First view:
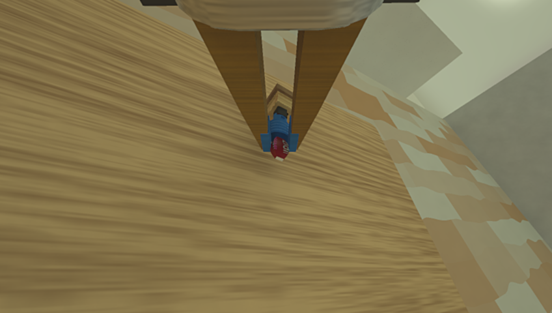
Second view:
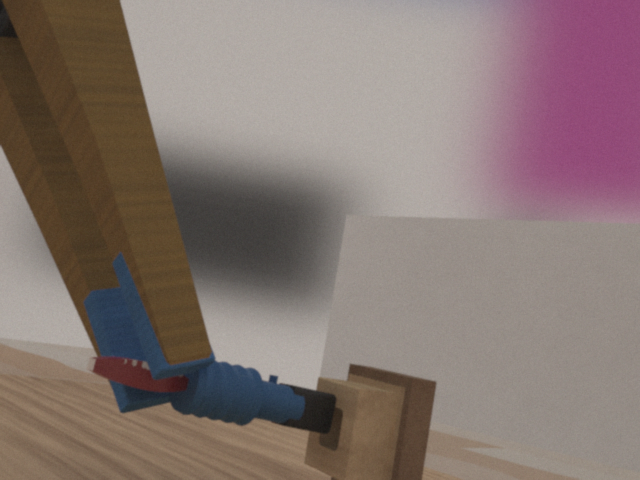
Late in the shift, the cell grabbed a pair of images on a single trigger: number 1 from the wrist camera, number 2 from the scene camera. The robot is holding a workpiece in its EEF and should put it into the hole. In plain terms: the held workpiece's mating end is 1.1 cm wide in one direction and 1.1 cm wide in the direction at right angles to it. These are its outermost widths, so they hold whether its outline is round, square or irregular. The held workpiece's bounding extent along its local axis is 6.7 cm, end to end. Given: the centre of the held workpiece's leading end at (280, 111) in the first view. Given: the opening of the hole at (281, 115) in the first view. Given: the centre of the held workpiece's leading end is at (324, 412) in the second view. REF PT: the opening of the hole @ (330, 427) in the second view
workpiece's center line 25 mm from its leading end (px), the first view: (279, 126)
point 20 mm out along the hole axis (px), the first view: (280, 127)
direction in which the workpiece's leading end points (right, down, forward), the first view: [0.02, -0.70, 0.71]
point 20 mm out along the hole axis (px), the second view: (265, 420)
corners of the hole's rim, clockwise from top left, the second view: (324, 403), (343, 410), (337, 452), (317, 444)
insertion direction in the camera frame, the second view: [0.87, 0.19, 0.45]
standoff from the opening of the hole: 0.8 mm
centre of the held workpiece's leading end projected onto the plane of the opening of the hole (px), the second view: (326, 413)
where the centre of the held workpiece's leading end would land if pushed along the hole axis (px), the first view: (280, 111)

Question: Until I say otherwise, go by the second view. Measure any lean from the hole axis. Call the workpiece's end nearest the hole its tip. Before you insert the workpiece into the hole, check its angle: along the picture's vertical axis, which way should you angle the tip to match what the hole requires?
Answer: Up

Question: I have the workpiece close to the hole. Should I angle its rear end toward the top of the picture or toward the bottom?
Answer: Bottom

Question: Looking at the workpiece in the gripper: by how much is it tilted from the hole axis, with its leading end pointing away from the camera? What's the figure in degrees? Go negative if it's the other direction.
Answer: 1.4

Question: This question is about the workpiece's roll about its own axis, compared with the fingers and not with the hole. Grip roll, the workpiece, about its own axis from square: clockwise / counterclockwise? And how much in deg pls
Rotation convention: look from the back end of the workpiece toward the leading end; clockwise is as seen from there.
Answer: 28.7 degrees clockwise

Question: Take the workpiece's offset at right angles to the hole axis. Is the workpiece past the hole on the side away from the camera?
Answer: Yes

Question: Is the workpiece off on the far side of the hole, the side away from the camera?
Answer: Yes

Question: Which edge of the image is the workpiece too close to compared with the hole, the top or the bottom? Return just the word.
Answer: top

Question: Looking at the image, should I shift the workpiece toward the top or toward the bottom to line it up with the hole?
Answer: Shift it toward the bottom of the image.

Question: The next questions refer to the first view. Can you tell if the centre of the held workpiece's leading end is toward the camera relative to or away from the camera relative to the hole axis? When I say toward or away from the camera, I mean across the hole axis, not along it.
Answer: toward
